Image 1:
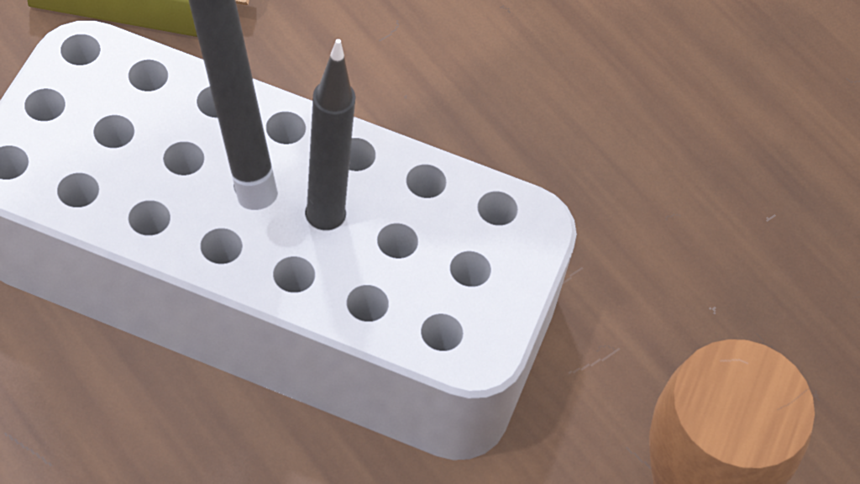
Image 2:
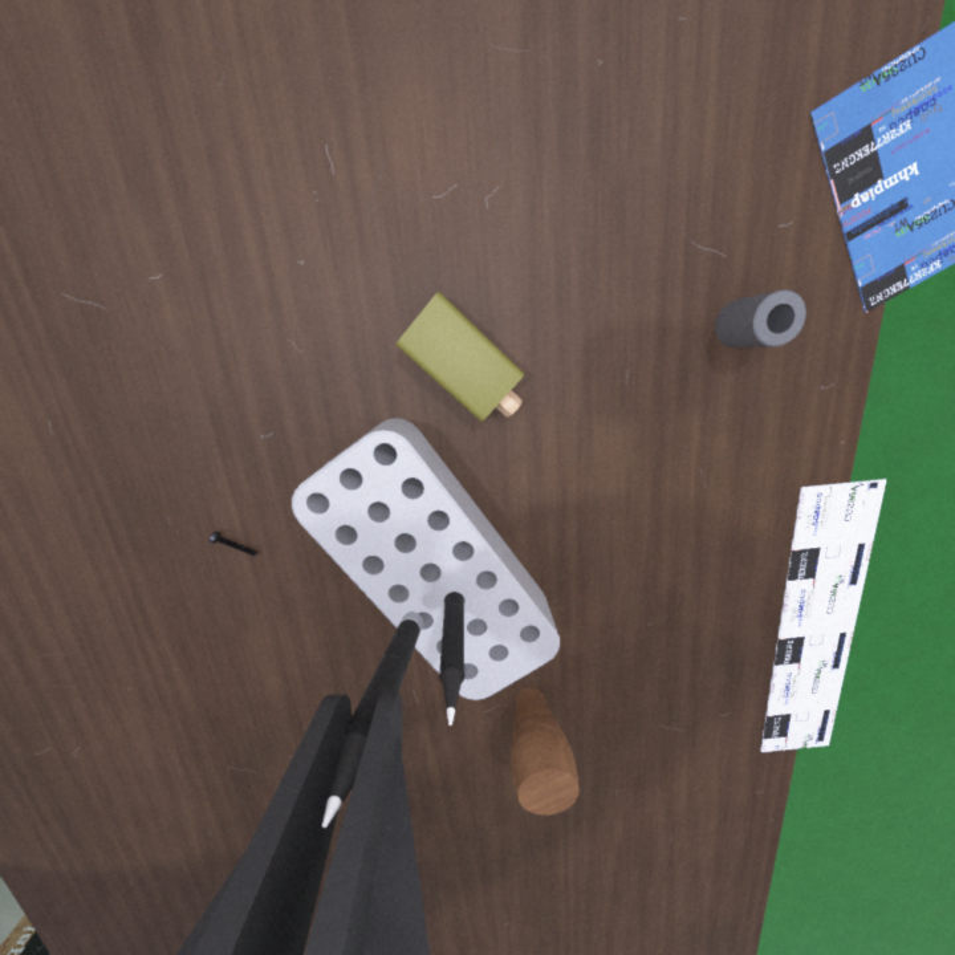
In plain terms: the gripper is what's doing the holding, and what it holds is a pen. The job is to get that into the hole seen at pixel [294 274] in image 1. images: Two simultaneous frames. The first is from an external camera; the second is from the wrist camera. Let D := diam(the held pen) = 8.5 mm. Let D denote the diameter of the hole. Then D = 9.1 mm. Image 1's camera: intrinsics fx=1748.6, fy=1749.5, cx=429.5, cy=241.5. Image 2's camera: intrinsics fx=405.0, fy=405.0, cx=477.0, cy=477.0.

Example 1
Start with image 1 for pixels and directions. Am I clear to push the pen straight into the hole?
No. Tilt the pen's tail end 10.1° right and 12.3° towards the camera, pivoting on its leading end. Shift the pen 8.0 mm right and 8.7 mm towards the camera. Then slide it straight in.
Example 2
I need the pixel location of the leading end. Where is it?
[258, 198]
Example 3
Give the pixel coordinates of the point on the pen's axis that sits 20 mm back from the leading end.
[242, 128]
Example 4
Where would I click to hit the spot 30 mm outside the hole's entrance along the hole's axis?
[297, 199]
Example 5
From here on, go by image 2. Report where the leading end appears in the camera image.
[412, 621]
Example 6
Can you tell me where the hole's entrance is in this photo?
[423, 620]
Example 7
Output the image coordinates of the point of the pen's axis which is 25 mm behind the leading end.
[400, 649]
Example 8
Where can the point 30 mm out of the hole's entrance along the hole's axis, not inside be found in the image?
[415, 672]
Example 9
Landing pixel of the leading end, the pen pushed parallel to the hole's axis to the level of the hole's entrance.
[417, 598]
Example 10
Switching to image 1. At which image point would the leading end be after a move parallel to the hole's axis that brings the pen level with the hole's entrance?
[258, 238]
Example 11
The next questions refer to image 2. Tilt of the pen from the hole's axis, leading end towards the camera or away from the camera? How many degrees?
15.1° away
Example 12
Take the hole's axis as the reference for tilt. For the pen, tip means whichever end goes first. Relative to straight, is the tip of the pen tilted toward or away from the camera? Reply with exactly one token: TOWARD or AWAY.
AWAY
